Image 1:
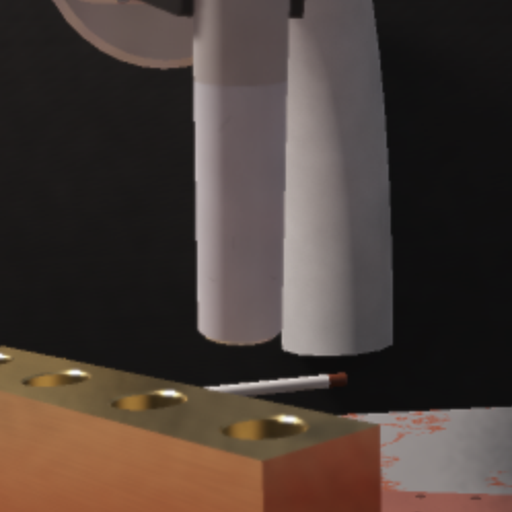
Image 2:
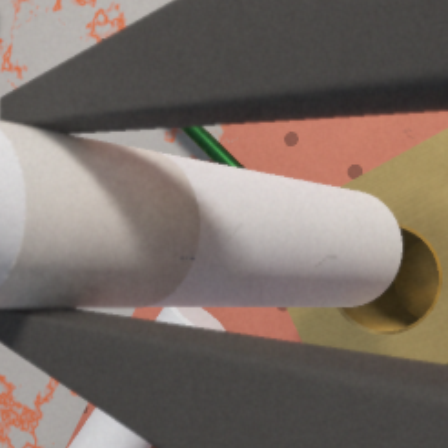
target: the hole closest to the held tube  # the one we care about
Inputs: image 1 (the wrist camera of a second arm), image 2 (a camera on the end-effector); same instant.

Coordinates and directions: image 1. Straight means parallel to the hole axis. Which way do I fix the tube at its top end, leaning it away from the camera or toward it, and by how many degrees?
Away from the camera, 11°
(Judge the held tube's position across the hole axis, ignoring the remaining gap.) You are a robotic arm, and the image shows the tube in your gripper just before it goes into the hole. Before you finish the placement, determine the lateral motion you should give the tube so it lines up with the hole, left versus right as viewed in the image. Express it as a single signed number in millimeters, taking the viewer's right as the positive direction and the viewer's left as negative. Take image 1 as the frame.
+4.6 mm
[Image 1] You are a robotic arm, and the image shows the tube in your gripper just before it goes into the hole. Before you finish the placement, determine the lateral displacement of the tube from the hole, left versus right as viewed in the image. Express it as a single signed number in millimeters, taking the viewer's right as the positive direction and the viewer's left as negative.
-4.6 mm
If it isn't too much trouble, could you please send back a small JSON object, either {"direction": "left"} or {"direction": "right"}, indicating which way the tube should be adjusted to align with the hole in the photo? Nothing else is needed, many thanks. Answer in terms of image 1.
{"direction": "right"}
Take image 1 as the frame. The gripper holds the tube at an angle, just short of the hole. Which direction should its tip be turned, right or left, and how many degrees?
Right, 3 degrees
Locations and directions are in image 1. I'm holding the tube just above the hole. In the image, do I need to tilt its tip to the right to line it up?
Yes
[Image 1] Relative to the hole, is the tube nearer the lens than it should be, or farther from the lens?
Nearer
